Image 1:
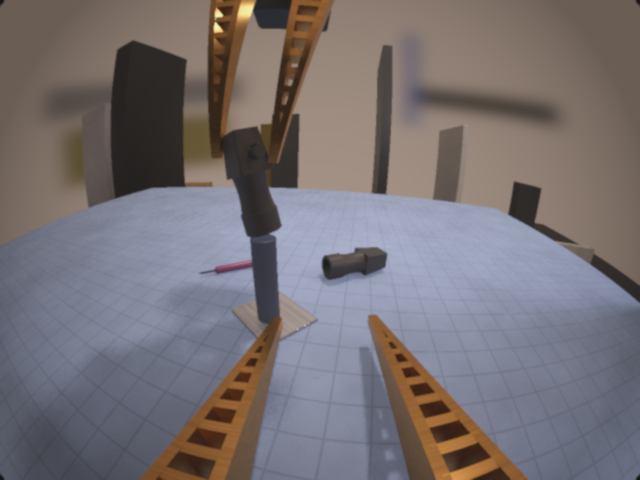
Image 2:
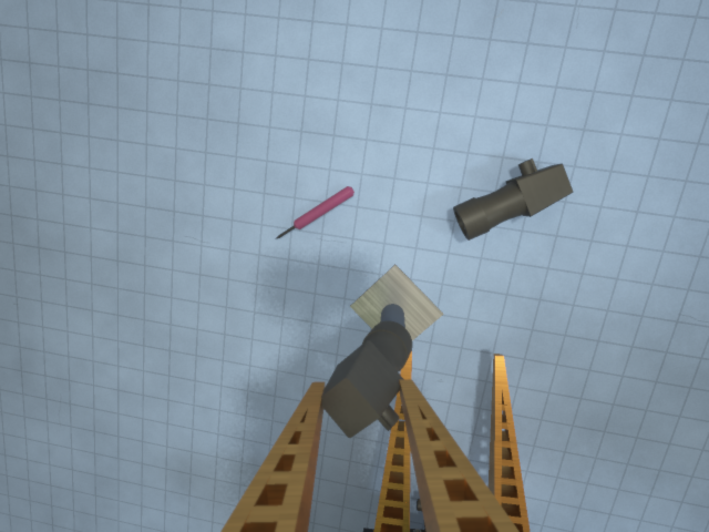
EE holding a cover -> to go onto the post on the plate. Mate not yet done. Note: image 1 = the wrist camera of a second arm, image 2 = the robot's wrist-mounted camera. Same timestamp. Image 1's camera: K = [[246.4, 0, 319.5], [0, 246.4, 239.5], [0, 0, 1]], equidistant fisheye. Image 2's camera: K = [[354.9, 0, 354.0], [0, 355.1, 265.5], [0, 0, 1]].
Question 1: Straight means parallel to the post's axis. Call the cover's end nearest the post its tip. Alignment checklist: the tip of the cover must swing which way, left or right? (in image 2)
left
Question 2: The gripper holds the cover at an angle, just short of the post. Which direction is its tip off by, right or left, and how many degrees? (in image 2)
Right, 13 degrees
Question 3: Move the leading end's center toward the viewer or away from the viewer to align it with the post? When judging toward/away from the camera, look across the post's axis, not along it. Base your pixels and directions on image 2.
away
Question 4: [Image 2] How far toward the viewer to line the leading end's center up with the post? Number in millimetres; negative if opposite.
-6
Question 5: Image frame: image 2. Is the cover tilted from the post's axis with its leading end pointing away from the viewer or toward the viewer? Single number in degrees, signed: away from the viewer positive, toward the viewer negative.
0
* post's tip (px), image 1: x=263, y=238
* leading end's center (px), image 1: x=264, y=230
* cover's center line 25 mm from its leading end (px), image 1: x=251, y=184
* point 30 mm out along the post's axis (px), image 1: x=261, y=178
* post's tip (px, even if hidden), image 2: x=392, y=351
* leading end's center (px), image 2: x=390, y=341
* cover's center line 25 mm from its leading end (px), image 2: x=374, y=367
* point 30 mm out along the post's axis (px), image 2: x=391, y=387
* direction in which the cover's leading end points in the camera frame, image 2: [0.34, -0.18, 0.92]
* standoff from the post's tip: 2 mm
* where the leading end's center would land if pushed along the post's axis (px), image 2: x=390, y=339
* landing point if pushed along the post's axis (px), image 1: x=264, y=234
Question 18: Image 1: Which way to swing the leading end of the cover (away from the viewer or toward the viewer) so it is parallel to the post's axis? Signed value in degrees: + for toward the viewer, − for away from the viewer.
-3
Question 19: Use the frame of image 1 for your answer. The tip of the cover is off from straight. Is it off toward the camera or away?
toward
